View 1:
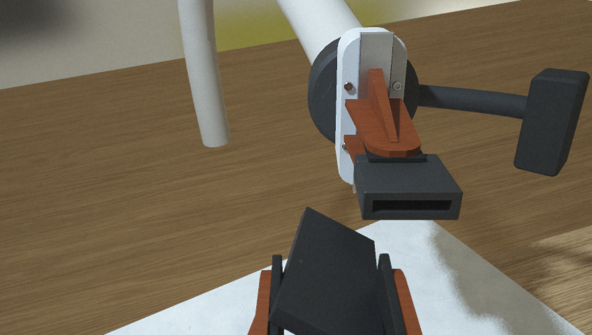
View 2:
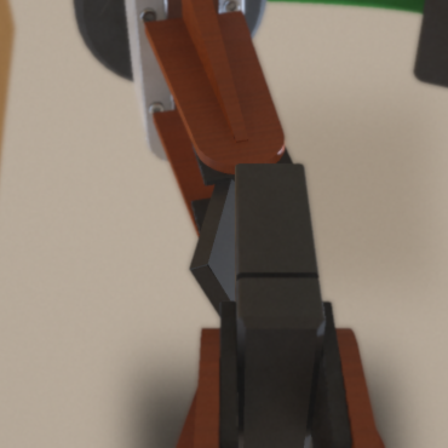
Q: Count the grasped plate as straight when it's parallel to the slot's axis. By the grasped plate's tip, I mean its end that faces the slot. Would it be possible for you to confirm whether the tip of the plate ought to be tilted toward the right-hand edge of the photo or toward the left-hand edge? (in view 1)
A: It ought to be tilted toward the left-hand edge.

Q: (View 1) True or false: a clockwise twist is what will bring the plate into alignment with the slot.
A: False

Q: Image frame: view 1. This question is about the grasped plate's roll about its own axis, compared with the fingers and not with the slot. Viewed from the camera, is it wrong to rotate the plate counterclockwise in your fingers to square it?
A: No

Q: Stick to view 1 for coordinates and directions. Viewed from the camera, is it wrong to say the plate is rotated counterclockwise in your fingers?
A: Yes

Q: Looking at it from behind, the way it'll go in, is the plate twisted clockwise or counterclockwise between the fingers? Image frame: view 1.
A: clockwise

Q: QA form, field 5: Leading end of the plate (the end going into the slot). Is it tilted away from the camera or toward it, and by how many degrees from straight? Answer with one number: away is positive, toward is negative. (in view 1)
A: 11°

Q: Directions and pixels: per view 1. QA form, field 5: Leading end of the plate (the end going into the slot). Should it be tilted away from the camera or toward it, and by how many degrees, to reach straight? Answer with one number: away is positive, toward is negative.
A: -11°

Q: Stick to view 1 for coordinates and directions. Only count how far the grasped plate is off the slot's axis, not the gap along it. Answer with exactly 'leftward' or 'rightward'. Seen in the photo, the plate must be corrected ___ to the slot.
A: rightward

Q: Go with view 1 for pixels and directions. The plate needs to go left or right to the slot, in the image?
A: Right

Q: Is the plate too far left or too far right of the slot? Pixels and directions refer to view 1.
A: left
